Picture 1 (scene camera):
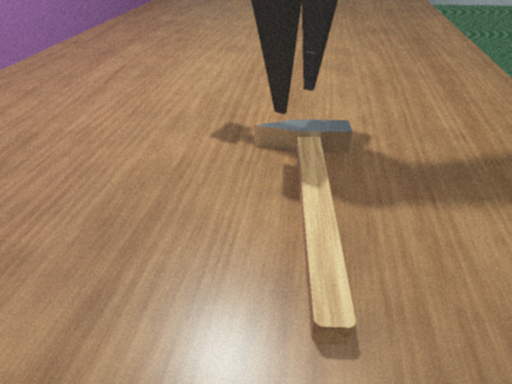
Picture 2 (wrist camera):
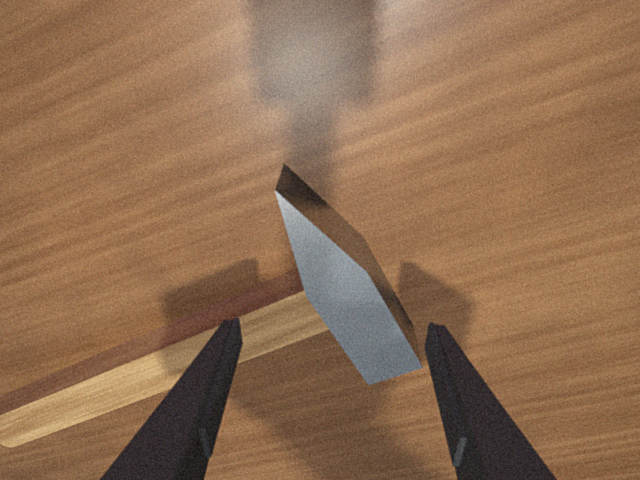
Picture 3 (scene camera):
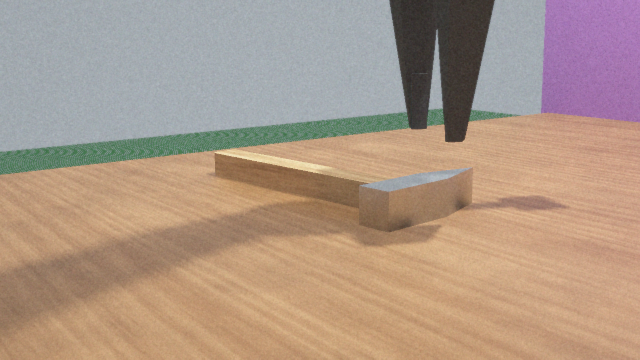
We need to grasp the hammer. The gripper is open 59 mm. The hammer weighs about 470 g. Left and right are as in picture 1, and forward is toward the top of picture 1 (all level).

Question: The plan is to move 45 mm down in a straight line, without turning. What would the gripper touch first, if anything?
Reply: Nothing
